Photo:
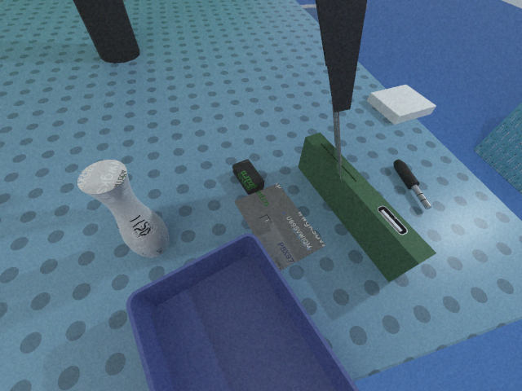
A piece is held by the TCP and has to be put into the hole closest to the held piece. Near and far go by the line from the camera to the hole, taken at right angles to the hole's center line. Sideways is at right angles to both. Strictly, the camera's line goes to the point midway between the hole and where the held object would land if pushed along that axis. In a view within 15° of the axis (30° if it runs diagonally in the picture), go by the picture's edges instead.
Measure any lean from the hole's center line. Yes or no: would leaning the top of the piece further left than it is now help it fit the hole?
no
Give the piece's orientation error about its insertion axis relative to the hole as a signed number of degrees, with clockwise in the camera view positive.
30.9°
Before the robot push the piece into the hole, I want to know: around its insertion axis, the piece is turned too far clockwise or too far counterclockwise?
Too far clockwise
